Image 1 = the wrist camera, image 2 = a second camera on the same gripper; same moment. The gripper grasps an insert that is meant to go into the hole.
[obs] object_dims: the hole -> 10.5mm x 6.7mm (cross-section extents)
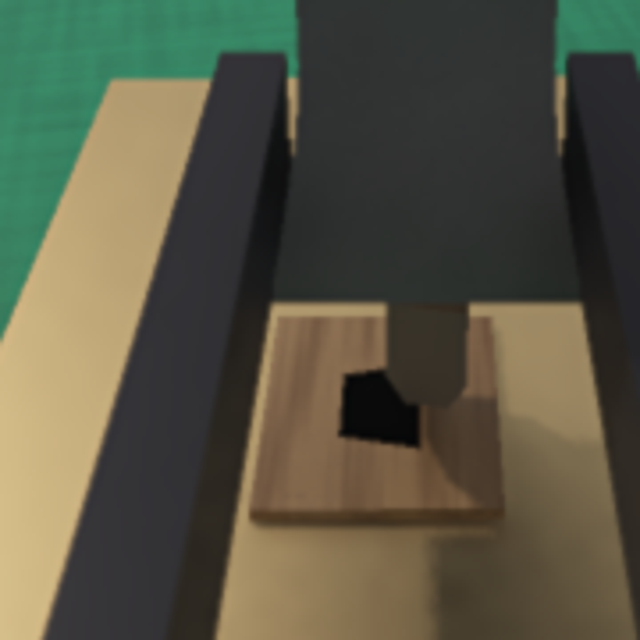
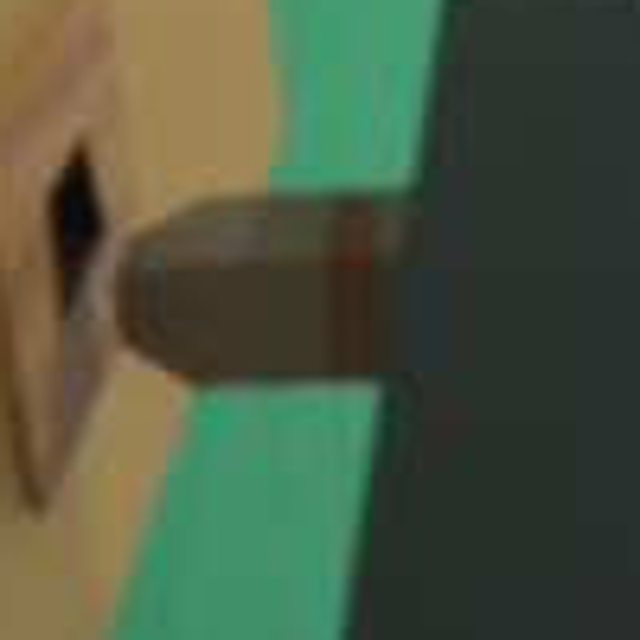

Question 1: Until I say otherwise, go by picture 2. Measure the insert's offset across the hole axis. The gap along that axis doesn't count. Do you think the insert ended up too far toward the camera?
No

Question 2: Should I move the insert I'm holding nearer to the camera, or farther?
I should move it nearer.

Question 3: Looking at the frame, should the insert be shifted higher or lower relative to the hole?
Higher

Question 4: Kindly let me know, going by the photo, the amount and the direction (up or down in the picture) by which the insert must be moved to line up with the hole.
Up, 3.4 mm

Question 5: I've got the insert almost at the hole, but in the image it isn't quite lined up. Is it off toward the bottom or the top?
bottom
